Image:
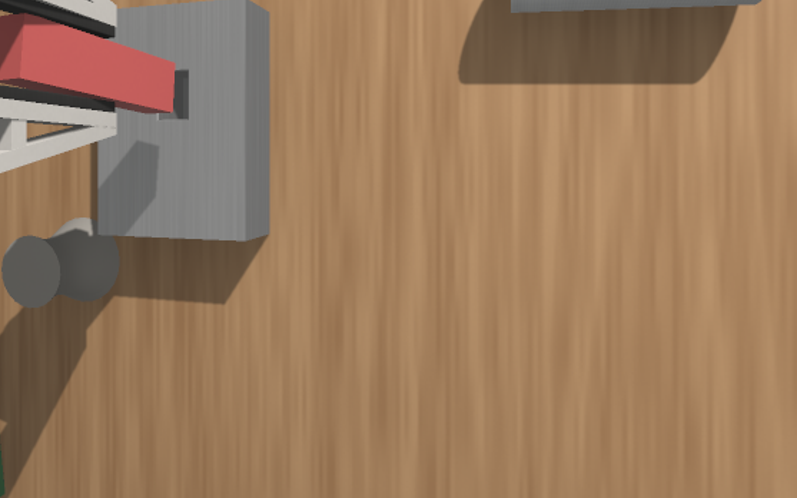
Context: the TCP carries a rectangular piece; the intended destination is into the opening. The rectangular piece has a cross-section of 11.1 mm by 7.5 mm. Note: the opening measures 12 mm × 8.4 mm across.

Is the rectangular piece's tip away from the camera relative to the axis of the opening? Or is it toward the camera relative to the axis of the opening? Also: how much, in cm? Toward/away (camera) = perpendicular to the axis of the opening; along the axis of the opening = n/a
toward, 0.56 cm

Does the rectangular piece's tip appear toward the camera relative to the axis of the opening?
yes

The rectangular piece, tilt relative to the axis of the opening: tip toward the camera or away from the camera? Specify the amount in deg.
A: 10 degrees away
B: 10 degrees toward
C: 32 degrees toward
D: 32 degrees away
B

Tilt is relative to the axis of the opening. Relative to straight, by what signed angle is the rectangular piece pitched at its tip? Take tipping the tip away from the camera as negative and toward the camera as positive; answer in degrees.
+10°

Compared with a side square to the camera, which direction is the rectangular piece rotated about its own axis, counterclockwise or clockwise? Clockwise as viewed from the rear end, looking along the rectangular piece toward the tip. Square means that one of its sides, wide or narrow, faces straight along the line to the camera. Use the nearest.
counterclockwise

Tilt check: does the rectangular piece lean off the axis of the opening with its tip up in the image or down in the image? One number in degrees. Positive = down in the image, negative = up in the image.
3

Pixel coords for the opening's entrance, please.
(172, 95)

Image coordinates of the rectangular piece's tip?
(160, 88)

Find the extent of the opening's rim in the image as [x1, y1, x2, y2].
[157, 70, 187, 119]

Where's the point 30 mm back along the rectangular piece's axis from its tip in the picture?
(42, 56)

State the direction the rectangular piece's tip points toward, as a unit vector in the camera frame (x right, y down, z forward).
[0.43, 0.08, 0.90]

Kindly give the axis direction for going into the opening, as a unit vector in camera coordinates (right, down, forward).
[0.28, 0.00, 0.96]

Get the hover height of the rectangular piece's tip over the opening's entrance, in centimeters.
1.38 cm

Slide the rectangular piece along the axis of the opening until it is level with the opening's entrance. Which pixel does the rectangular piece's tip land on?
(193, 95)

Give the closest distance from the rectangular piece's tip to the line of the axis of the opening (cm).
0.57 cm
